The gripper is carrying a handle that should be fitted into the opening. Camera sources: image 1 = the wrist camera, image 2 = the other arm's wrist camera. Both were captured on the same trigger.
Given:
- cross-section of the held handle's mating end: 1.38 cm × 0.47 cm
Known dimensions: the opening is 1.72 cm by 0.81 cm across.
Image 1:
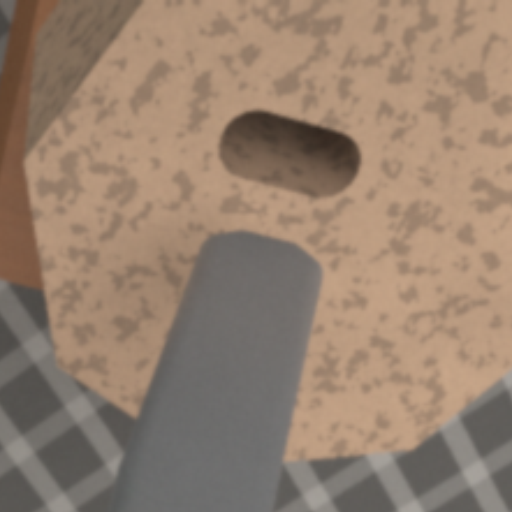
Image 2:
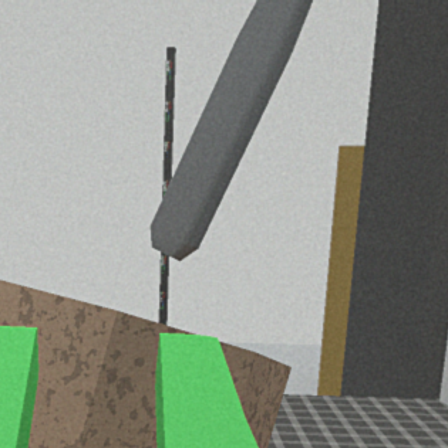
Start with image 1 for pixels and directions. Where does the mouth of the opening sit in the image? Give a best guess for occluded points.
[290, 155]

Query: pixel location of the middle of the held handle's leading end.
[265, 248]

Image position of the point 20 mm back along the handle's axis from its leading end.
[238, 339]

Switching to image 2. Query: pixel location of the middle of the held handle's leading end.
[165, 254]

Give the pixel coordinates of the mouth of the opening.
[123, 317]

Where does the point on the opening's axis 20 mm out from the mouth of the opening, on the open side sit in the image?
[149, 227]

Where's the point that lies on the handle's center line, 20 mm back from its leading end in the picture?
[207, 165]

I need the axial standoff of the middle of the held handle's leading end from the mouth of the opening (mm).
15

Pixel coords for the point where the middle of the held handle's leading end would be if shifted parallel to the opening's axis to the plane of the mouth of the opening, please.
[145, 323]

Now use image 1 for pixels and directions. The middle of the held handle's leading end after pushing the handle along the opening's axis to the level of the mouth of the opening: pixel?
[254, 181]

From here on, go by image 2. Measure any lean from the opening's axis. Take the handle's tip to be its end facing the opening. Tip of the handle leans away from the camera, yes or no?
Yes

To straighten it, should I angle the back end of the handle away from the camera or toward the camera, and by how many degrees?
Away from the camera, 10 degrees

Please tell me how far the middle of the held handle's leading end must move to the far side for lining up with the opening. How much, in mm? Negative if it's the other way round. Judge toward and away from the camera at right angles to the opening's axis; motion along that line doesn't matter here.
0

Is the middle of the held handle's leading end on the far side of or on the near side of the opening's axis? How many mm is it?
0 mm

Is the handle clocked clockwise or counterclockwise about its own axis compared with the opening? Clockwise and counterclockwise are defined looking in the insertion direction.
Counterclockwise

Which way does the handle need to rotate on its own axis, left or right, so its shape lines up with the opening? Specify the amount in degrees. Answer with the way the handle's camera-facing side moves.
7 deg left

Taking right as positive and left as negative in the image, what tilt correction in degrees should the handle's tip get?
9°

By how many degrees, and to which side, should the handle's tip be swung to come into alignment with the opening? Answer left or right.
9 degrees, right
